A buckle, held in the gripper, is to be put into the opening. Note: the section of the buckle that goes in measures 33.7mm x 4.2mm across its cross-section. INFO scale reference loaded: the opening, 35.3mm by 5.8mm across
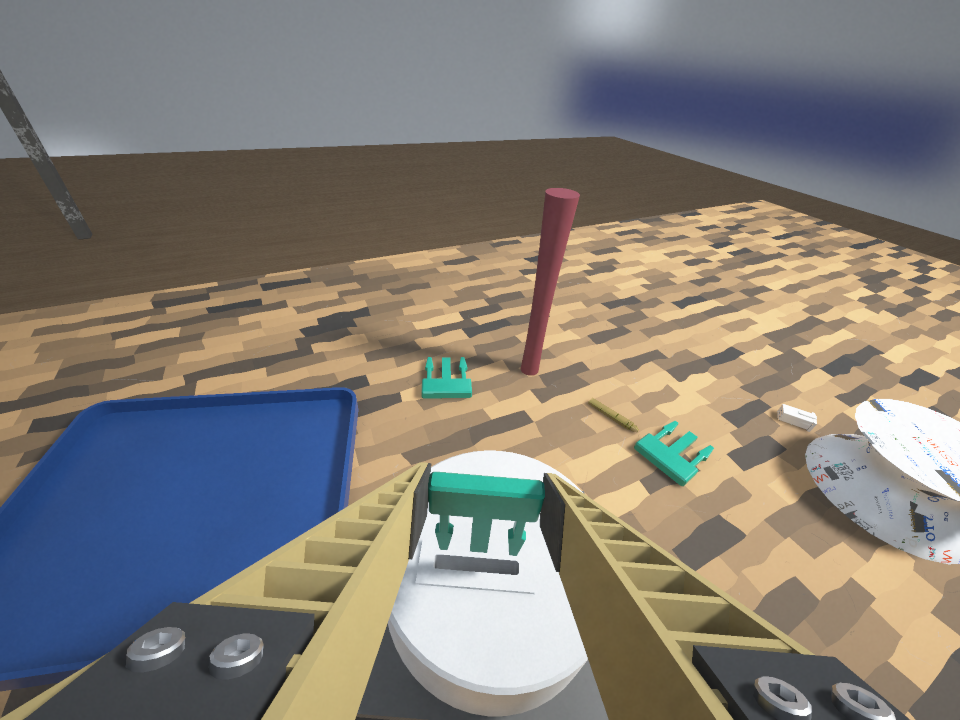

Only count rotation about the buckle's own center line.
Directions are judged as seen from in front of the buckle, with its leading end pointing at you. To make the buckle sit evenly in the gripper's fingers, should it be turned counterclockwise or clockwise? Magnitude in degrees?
0 deg

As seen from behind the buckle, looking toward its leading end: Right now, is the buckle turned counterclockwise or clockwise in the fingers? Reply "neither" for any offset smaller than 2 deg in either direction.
neither
